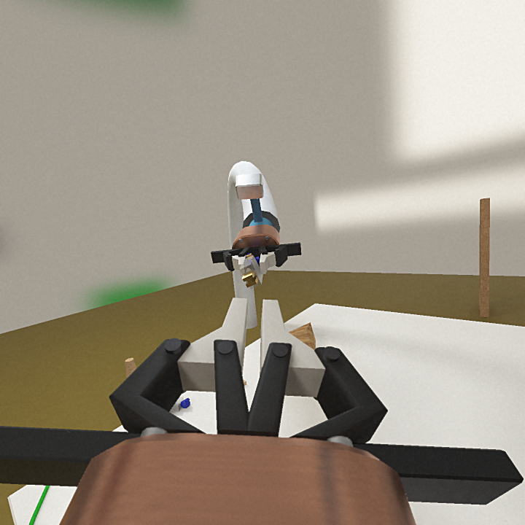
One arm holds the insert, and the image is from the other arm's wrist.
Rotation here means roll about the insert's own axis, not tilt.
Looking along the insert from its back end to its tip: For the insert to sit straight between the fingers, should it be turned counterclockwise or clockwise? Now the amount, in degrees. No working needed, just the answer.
19.8° counterclockwise
